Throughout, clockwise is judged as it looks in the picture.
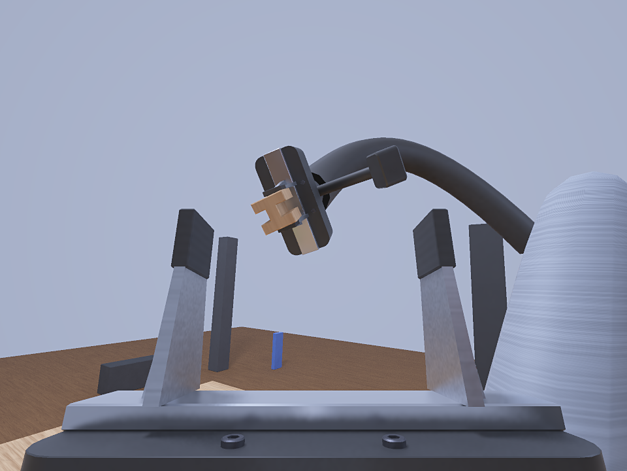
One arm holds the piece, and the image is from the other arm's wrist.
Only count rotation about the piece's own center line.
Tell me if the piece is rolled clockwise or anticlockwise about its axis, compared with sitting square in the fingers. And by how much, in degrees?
4° anticlockwise
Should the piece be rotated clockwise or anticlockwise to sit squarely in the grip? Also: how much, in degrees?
4° clockwise
